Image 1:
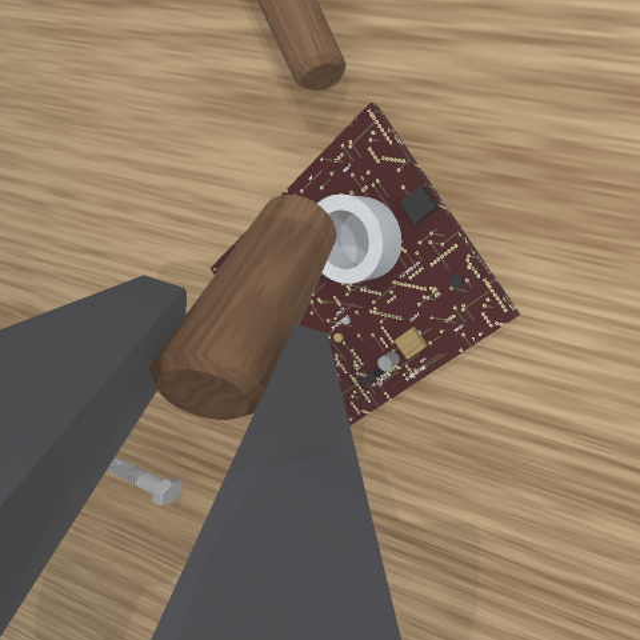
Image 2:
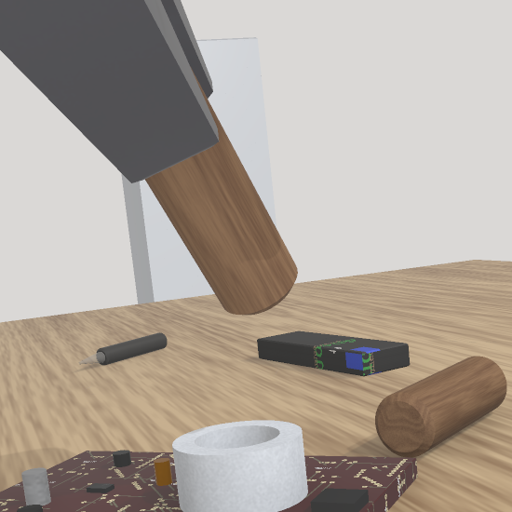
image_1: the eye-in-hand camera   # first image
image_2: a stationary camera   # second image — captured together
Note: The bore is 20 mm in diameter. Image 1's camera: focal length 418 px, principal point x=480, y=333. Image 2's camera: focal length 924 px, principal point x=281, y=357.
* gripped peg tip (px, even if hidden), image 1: x=302, y=223
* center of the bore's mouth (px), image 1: x=343, y=240
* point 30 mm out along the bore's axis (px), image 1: x=281, y=243
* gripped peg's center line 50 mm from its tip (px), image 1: x=218, y=371
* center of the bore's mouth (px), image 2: x=237, y=436
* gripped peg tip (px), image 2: x=263, y=292
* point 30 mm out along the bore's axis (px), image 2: x=222, y=308
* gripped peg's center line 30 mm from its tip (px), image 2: x=199, y=181
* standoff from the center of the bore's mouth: 33.2 mm
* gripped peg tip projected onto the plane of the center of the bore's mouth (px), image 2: x=278, y=438
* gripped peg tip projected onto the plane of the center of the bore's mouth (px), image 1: x=367, y=223

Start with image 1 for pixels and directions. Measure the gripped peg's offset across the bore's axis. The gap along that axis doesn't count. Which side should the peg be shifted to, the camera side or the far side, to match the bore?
The far side, 10.0 mm.

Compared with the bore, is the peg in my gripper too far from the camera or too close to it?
It's too close to the camera.

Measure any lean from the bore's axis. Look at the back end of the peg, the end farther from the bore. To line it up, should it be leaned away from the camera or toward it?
Away

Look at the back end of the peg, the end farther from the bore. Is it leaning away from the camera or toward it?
Toward it

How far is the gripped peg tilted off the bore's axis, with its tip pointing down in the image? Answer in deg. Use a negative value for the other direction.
-31.4

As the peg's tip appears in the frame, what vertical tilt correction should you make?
Tip tilted down
